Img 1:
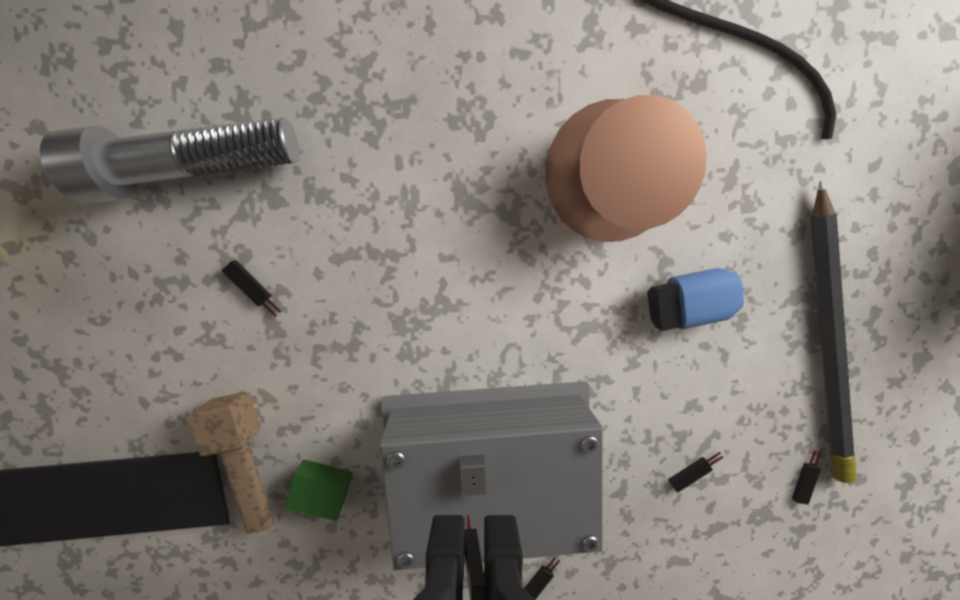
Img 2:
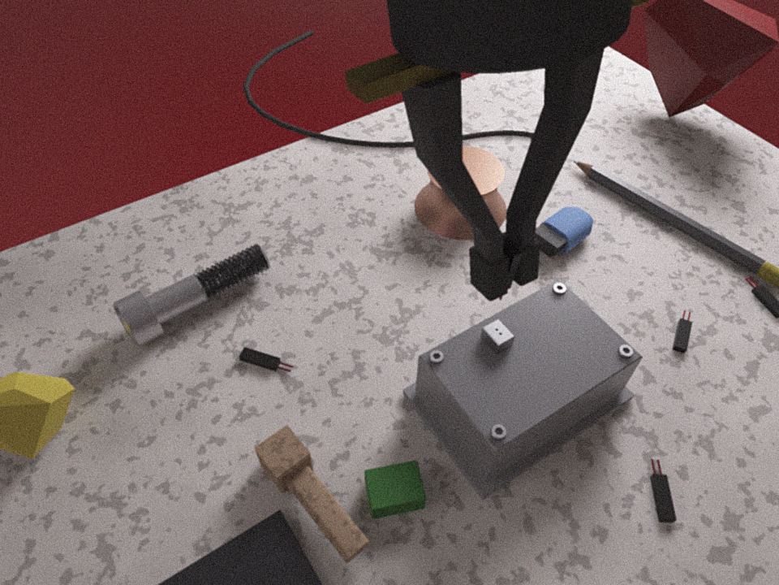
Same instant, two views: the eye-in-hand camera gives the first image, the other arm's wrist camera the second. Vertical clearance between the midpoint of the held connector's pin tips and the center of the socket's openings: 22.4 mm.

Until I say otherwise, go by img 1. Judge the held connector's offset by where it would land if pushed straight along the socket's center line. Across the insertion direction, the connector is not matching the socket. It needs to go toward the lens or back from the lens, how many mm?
Back from the lens, 2.3 mm.
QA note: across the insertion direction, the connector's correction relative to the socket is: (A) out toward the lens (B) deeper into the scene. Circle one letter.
B
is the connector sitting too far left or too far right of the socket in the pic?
too far left
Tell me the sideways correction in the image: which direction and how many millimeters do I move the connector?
Right, 2.6 mm
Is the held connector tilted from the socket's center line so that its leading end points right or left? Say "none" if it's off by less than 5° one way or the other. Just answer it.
none
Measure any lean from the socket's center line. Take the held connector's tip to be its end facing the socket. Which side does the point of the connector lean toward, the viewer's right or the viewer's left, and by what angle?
The viewer's left, 4°
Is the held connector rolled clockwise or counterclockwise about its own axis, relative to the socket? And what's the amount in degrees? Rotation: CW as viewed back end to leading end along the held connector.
Can't tell exactly from this view: probably between 12° clockwise and 15° counterclockwise. A closer look or another angle would help.
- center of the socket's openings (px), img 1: (473, 481)
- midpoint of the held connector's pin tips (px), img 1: (467, 520)
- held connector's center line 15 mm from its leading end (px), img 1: (473, 559)
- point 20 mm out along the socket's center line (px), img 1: (476, 520)
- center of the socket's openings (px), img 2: (498, 331)
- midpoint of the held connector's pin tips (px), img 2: (498, 297)
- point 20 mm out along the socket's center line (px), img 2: (506, 302)
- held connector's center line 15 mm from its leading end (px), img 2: (506, 271)
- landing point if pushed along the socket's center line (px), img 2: (490, 330)
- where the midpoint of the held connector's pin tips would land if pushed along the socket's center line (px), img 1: (465, 475)
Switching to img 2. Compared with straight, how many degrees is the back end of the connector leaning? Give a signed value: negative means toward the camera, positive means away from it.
+3°
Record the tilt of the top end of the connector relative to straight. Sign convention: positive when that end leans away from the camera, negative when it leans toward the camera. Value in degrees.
3°
